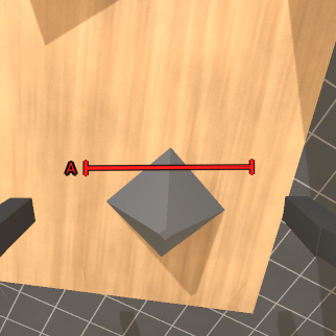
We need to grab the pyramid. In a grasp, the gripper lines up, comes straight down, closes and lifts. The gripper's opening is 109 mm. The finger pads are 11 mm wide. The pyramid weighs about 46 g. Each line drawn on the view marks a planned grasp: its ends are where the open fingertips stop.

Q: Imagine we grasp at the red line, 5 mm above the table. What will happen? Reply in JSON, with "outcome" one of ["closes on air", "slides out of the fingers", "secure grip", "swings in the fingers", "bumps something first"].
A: {"outcome": "slides out of the fingers"}
